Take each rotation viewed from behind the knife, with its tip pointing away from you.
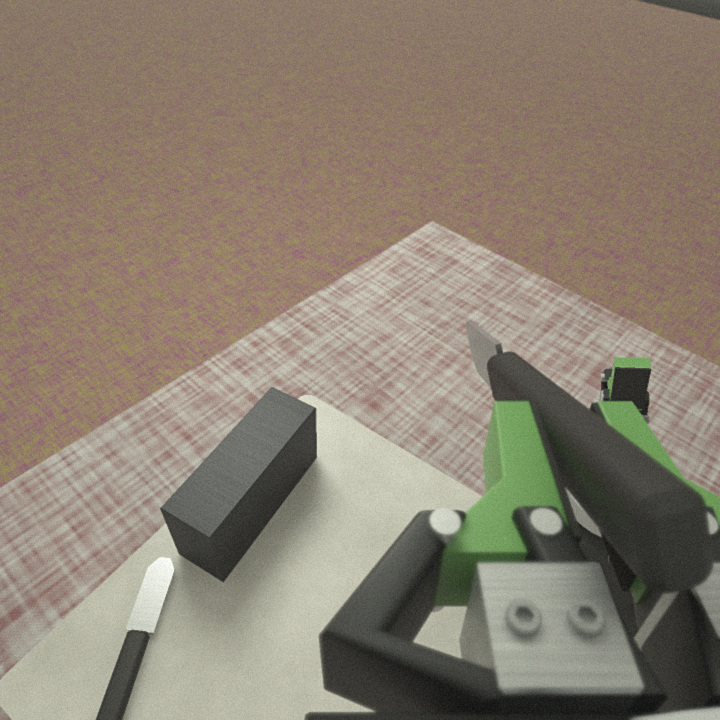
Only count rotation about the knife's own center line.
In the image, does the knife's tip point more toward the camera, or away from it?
away
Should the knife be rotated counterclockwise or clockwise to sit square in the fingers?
clockwise
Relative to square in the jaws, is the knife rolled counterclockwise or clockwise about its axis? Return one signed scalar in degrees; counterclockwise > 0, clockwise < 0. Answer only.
14.1
